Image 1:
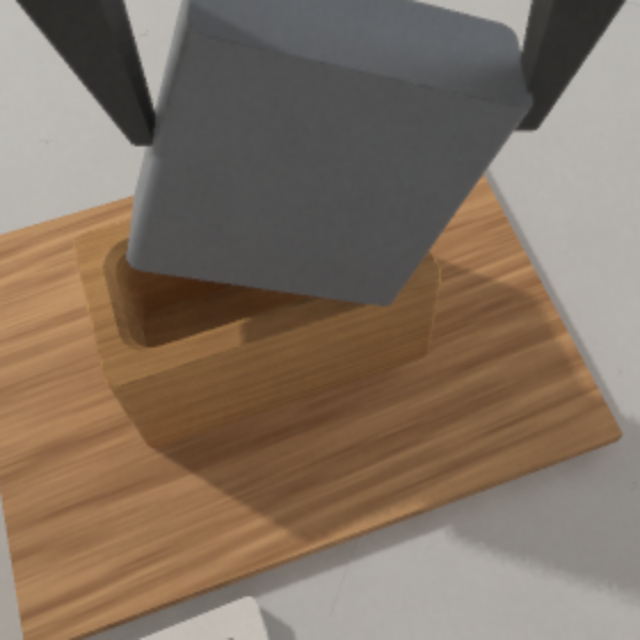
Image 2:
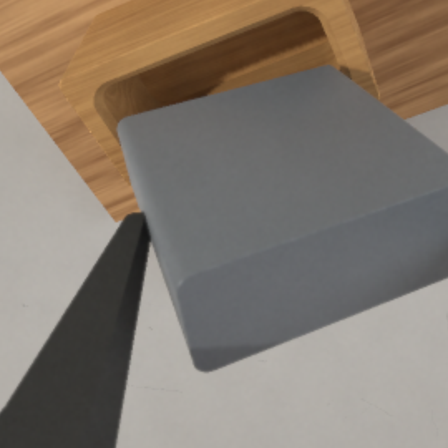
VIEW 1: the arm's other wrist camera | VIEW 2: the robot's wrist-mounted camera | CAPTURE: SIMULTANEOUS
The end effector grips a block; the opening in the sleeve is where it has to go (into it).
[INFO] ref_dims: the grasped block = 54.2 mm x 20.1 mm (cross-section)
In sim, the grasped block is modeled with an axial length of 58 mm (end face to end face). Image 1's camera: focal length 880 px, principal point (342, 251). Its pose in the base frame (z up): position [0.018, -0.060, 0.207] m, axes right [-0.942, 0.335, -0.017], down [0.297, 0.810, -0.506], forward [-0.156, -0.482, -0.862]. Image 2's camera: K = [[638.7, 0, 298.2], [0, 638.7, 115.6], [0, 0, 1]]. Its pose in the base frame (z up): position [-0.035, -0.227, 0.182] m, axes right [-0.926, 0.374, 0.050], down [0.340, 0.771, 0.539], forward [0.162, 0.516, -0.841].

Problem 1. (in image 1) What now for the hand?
Tilt the block's tail end 21 degrees to the left and 2 degrees toward the viewer, pivoting on its leading end. Turn it 18 degrees anticlockwise, as seen from its tail end. Move the block 2.8 mm to the left and 4.4 mm away from the viewer. Then guide it straight in.
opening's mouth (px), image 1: (254, 257)
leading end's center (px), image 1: (266, 248)
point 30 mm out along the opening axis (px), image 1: (238, 176)
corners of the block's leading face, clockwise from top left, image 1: (134, 186), (387, 230), (395, 308), (125, 269)
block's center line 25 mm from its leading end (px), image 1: (303, 169)
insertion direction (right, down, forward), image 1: [0.02, 0.51, 0.86]
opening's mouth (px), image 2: (222, 92)
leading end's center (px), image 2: (237, 127)
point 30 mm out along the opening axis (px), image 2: (215, 165)
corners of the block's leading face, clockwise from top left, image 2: (114, 119), (336, 62), (341, 133), (133, 195)
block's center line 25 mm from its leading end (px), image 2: (274, 176)
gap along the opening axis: 10.3 mm
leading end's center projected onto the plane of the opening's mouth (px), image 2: (238, 104)
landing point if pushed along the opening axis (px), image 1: (270, 272)
